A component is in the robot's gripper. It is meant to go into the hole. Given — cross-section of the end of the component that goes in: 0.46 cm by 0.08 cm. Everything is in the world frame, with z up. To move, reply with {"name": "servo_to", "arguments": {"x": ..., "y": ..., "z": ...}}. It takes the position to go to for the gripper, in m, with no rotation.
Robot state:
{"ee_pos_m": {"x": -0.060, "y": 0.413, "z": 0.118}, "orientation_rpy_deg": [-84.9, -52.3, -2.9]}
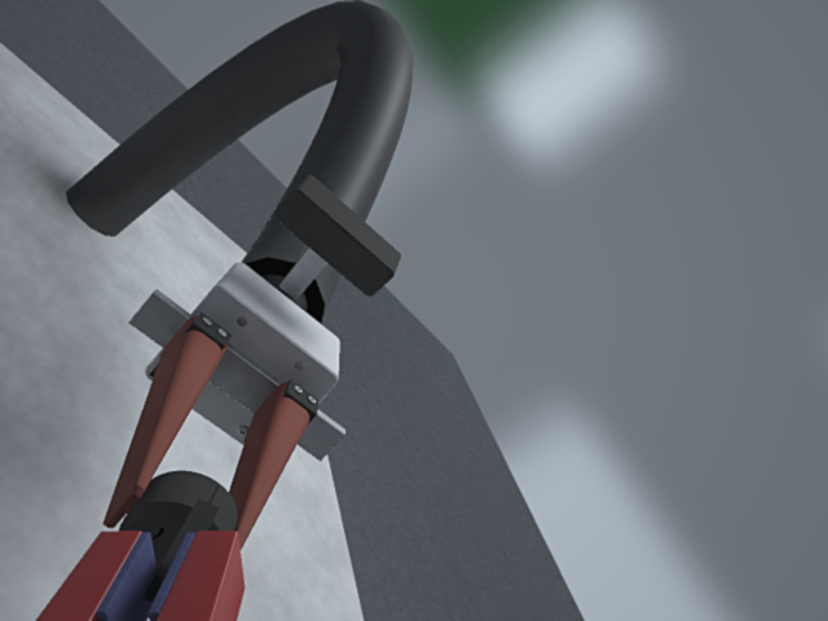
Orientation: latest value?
[-84.9, -52.3, -2.9]
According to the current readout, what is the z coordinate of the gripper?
0.118 m
